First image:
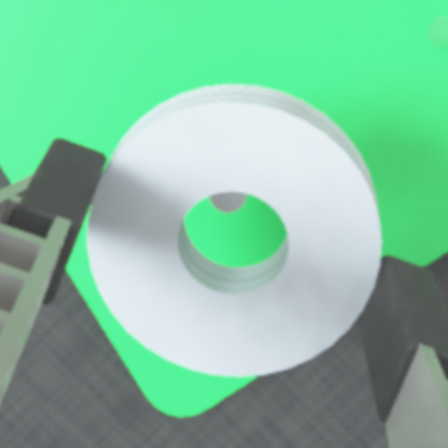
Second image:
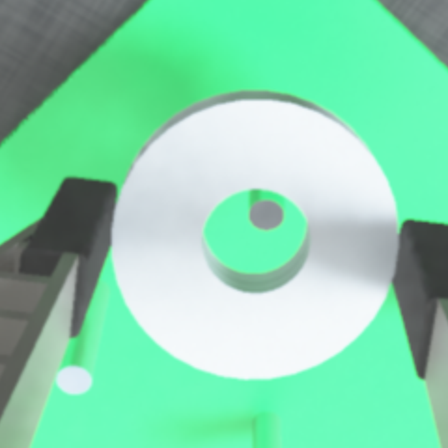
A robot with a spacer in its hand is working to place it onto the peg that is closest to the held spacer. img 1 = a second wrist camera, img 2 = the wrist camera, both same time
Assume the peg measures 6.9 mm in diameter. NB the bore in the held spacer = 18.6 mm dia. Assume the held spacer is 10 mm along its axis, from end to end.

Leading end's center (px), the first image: [237, 218]
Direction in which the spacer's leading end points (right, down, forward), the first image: [0.05, -0.23, 0.97]
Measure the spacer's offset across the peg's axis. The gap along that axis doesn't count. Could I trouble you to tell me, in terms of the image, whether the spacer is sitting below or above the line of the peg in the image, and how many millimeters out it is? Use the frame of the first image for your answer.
Below, 3.3 mm
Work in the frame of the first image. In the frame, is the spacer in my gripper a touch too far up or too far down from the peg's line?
down
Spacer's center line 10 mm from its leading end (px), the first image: [233, 243]
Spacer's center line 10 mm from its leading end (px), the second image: [256, 241]
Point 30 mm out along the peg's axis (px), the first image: [232, 220]
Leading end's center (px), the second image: [254, 223]
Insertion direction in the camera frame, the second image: [-0.01, -0.39, 0.92]
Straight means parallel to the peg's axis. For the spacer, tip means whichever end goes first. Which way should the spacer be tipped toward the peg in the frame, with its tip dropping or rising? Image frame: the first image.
dropping
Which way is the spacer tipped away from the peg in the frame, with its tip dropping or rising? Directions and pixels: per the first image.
rising
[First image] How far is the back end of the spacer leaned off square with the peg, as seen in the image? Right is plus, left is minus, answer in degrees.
-6°
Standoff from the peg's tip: 6.9 mm
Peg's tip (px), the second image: [266, 215]
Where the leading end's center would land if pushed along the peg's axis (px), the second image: [254, 202]
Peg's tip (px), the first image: [227, 193]
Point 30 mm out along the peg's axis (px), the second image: [267, 319]
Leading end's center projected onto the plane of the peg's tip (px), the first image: [236, 212]
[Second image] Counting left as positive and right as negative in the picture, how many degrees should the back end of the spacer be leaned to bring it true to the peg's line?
2°
